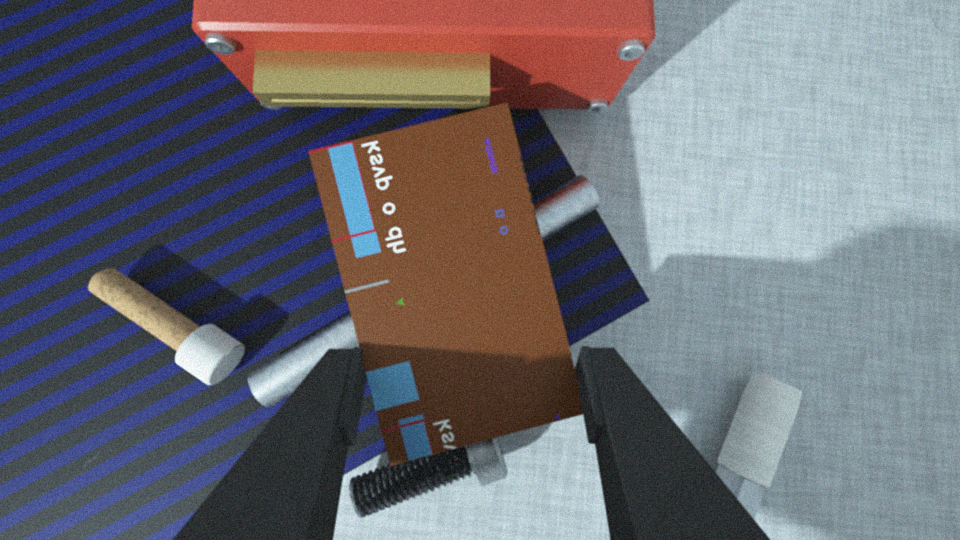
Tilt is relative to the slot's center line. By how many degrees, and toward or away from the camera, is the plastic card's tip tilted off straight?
5 degrees, toward the camera.
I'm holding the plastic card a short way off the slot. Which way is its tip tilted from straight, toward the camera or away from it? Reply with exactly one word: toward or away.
toward
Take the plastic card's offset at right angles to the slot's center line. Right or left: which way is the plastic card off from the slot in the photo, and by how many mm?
Right, 8.9 mm
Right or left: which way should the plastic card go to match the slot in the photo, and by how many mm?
Left, 8.9 mm
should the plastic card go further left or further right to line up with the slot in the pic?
further left
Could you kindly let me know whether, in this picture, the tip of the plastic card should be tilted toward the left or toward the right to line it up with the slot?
The tip should be tilted toward the right.
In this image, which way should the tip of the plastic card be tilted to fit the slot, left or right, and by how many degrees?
Right, 15 degrees
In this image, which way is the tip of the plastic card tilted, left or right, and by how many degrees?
Left, 15 degrees
